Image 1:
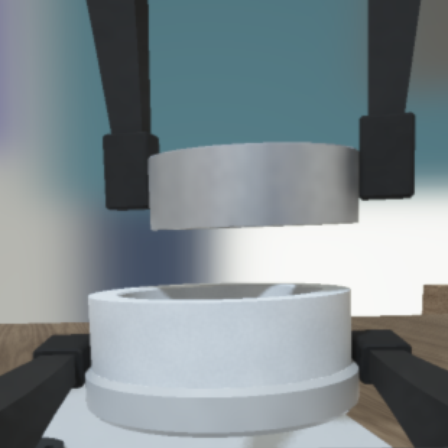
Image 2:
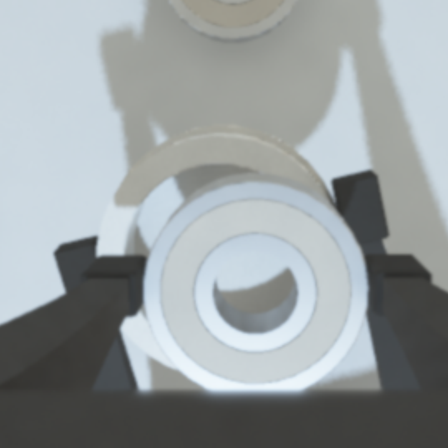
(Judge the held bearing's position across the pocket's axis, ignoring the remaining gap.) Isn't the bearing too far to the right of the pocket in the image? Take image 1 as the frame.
Yes
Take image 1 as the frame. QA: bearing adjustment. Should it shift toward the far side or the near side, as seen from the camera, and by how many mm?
Far side, 2 mm
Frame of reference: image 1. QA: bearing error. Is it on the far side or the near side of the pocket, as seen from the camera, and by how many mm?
Near side, 2 mm
